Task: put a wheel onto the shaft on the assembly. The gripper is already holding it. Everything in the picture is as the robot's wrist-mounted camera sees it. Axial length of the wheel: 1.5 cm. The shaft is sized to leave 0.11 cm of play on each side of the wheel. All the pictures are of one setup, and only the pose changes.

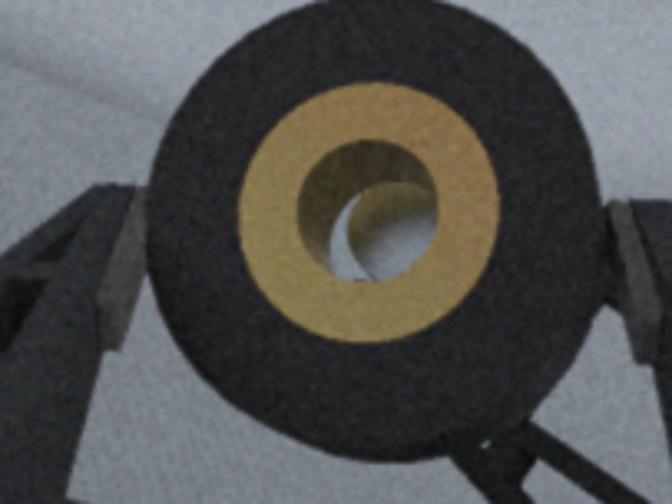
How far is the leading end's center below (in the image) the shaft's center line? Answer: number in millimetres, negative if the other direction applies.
2.4

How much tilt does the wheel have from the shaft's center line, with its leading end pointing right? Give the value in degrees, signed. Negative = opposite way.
1

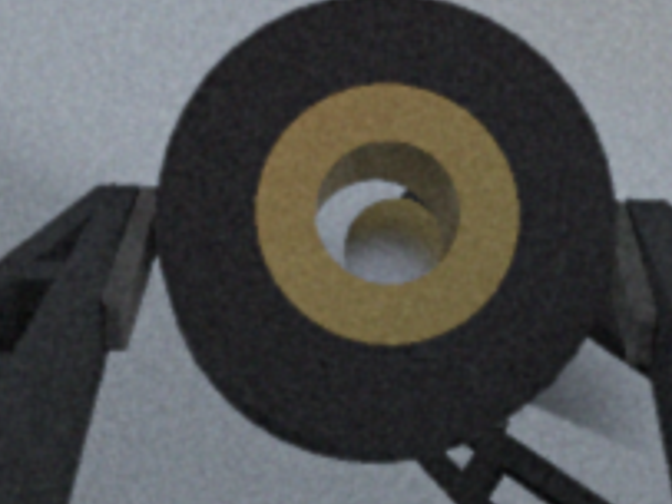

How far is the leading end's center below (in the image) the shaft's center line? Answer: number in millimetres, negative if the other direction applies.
1.5

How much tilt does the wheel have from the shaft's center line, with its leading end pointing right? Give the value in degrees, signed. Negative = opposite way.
-4

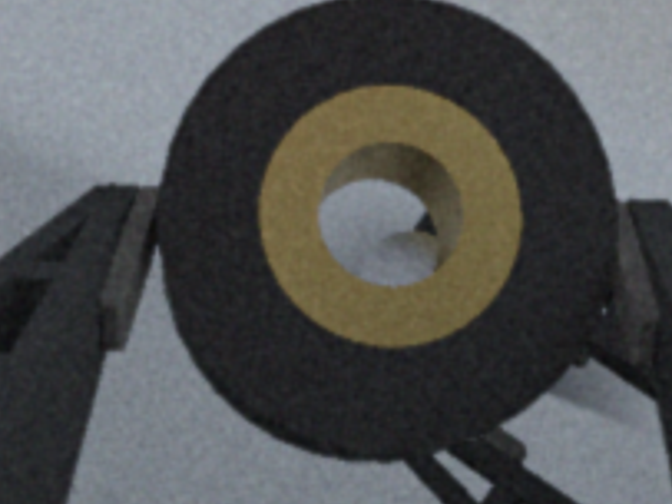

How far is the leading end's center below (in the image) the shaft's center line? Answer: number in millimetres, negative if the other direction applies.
-2.0

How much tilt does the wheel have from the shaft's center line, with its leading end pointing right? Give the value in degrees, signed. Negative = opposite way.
-6

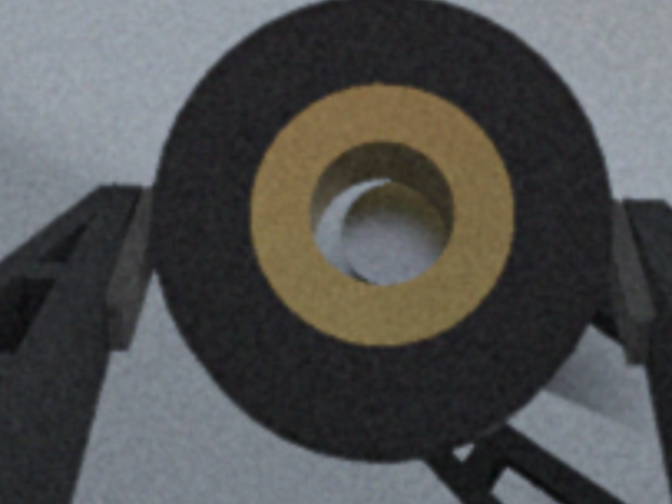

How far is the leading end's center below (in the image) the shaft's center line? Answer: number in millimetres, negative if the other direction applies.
1.6

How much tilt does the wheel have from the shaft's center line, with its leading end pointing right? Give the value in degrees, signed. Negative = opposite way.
0

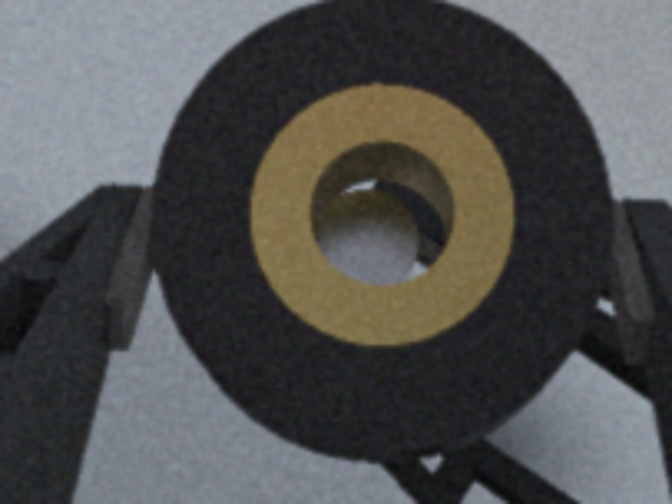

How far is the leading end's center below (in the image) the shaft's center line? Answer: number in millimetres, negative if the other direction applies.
0.9

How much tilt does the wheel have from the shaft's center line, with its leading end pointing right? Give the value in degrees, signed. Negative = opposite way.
2

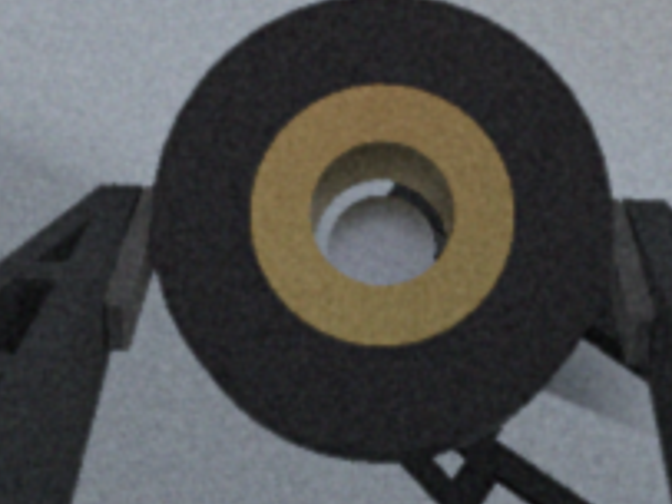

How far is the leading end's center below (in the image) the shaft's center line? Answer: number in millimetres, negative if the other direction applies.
0.0

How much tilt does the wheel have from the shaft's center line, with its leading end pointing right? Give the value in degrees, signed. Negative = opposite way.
0

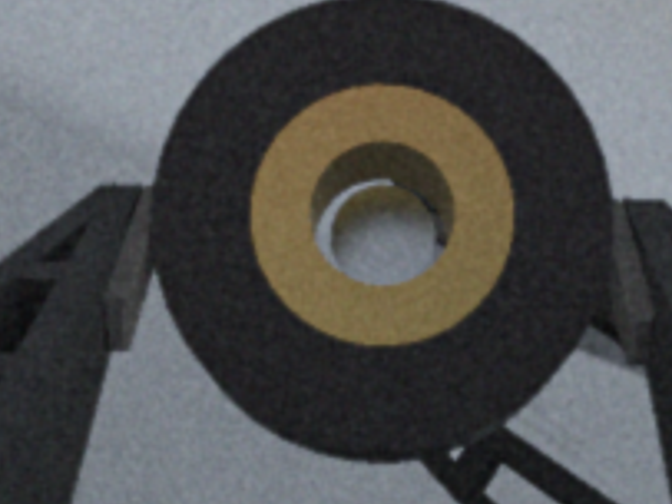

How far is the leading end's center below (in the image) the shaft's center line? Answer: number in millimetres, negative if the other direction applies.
1.6

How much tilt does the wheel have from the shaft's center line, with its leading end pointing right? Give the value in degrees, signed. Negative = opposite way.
-2

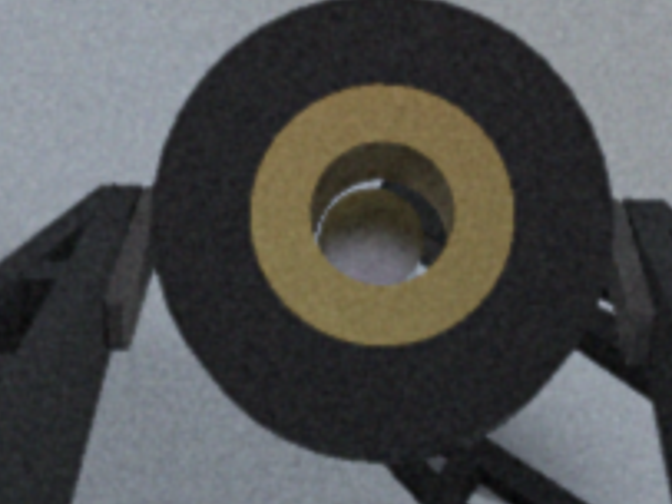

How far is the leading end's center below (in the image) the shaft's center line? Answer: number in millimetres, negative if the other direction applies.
1.2

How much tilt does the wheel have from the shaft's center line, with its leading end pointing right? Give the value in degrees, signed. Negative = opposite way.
2
